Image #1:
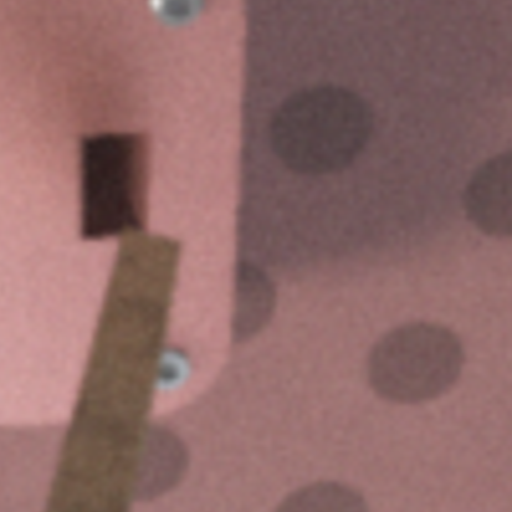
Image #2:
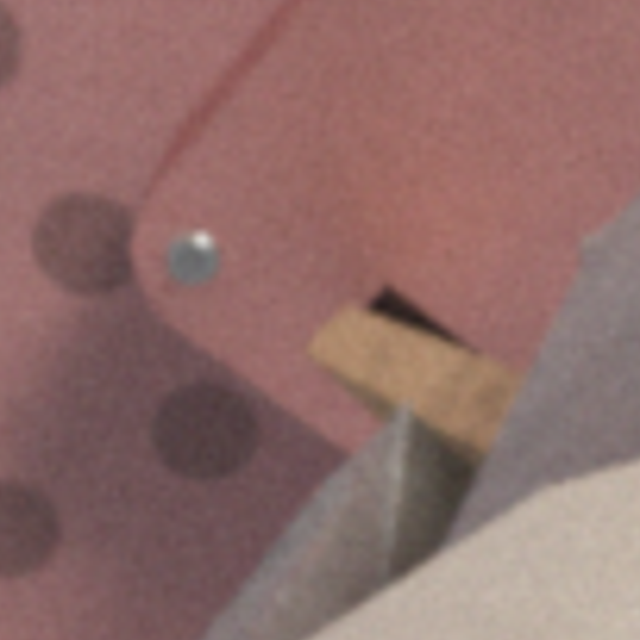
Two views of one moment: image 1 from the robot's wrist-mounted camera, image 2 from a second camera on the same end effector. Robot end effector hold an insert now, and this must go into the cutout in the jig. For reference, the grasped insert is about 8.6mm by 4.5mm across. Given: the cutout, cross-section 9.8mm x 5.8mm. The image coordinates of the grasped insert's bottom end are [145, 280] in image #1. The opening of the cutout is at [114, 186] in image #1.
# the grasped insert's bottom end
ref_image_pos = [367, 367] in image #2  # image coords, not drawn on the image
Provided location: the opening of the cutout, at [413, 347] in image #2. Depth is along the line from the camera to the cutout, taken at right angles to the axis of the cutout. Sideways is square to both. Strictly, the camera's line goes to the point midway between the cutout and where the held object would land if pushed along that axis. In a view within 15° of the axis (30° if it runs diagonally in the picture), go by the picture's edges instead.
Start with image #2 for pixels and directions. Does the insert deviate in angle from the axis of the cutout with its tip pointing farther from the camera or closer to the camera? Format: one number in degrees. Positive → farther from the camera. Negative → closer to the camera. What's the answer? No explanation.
+17
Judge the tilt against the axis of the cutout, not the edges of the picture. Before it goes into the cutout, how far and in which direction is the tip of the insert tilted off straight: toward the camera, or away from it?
17° away from the camera
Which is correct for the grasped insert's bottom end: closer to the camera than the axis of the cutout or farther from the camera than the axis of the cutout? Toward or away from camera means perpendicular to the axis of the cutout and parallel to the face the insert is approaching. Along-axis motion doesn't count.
closer
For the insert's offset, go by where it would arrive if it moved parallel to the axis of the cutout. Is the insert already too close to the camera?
Yes
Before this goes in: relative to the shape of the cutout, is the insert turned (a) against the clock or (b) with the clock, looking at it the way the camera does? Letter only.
b
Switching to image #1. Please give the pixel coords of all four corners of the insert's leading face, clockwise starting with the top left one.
[122, 227], [183, 239], [168, 333], [109, 320]
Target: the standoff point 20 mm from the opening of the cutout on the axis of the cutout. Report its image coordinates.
[179, 317]
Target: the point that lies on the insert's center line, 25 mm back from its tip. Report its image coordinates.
[100, 468]
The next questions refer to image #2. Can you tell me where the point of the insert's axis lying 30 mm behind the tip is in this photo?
[465, 416]
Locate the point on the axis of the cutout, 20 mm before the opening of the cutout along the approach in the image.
[410, 456]
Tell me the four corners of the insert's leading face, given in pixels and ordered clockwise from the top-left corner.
[345, 304], [431, 382], [389, 429], [302, 351]
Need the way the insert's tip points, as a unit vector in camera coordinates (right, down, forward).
[-0.26, -0.01, 0.97]
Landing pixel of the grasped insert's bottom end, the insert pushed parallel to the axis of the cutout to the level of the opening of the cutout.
[370, 323]
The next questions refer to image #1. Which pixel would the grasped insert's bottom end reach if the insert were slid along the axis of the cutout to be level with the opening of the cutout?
[119, 226]
